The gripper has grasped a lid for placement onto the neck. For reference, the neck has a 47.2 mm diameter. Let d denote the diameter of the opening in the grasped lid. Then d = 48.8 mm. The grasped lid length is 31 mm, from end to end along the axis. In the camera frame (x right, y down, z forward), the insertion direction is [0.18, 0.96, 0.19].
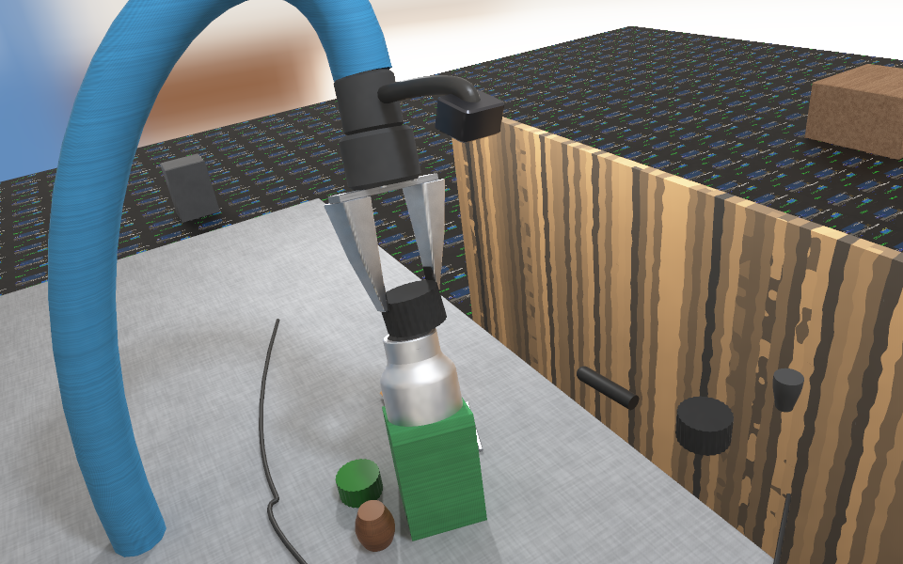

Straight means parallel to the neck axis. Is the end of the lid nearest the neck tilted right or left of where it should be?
right
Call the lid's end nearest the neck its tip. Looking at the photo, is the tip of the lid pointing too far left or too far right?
It's pointing too far right.
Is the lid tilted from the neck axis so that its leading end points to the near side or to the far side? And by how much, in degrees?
Far side, 4.8 deg
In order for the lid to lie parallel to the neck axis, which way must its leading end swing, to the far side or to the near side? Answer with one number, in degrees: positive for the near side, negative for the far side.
4.8
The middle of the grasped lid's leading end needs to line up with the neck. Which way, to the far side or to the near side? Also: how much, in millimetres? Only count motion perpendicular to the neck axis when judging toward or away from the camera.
Unclear from this view: probably between 12.0 mm to the near side and 3.0 mm to the far side. A closer look or another angle would help.
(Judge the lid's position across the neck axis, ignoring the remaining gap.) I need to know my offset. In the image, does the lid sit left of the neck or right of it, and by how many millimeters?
Right of it, 8.4 mm
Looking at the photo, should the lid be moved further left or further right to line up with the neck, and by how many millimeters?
Further left, 8.4 mm
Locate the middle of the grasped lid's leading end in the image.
(417, 324)
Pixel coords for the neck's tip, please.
(409, 333)
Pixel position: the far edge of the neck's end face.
(408, 327)
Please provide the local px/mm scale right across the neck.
1.2
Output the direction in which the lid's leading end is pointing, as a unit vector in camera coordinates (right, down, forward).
[0.26, 0.92, 0.27]
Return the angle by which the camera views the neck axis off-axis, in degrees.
75.6 deg
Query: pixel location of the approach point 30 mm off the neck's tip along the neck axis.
(402, 300)
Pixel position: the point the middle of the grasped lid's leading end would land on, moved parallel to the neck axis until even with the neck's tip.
(418, 329)
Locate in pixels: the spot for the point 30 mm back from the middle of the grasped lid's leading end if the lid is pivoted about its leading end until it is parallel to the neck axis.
(410, 291)
